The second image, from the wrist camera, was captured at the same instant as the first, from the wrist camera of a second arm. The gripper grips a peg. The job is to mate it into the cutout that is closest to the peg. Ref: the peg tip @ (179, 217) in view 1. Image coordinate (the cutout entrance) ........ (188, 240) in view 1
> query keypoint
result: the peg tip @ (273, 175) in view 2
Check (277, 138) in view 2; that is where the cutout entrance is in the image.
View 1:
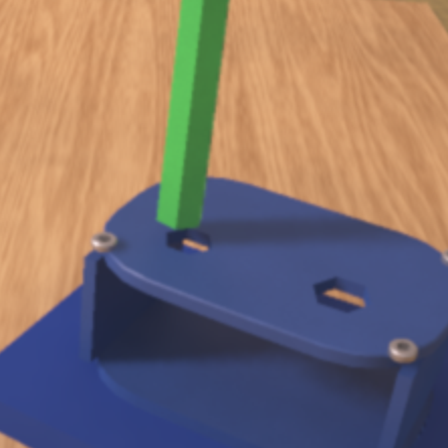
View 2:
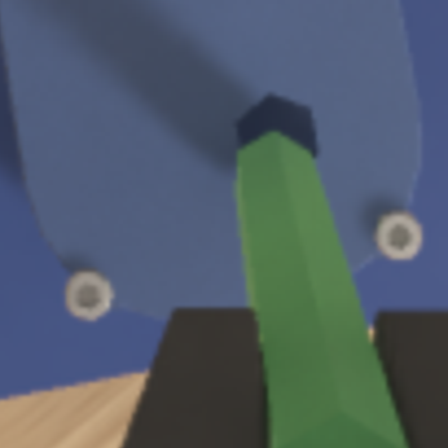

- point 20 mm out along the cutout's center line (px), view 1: (197, 156)
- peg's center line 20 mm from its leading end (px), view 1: (190, 131)
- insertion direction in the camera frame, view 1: [-0.09, 0.93, 0.36]
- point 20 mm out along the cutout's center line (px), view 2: (294, 177)
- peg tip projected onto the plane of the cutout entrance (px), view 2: (271, 167)
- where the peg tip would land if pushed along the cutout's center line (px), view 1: (177, 232)
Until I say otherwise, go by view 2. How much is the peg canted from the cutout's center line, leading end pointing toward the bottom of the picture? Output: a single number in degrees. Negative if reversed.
0
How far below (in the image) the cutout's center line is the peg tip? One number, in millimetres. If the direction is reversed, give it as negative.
3.4
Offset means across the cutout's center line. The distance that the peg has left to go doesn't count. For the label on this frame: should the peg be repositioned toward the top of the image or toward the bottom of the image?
Top
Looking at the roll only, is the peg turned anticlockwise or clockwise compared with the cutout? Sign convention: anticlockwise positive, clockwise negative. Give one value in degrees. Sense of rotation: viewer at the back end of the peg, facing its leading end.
-11
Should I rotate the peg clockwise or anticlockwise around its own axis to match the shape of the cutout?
anticlockwise
